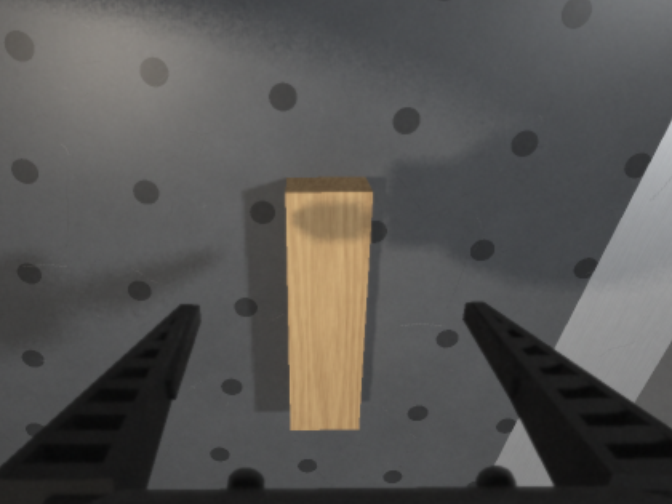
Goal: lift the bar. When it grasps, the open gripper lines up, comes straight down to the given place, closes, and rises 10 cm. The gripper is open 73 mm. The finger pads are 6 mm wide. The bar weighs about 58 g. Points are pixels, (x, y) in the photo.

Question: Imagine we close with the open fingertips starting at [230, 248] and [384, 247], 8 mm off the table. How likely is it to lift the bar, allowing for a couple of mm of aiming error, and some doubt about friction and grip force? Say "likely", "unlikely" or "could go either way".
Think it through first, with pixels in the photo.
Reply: Way in: clear.
The fingers overlap it by 12 mm from their tips.
Width at the pads: 37 mm
Once gripped, the pads press on it about 5° from head-on.
Weight: about 58 g
Center of mass: [325, 312], 35 mm horizontally from the middle of where it's gripped
The pads can hold that.
Answer: likely
